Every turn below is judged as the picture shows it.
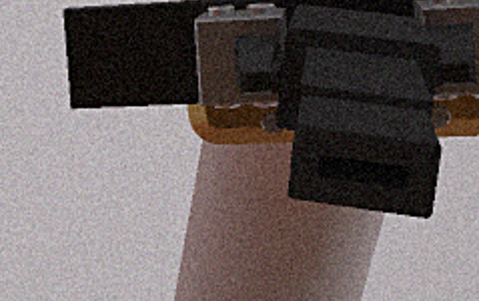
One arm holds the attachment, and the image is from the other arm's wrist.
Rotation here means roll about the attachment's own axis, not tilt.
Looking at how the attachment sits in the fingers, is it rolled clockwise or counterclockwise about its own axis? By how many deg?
Clockwise, 10°

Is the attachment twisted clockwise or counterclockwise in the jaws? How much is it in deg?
Clockwise, 10°
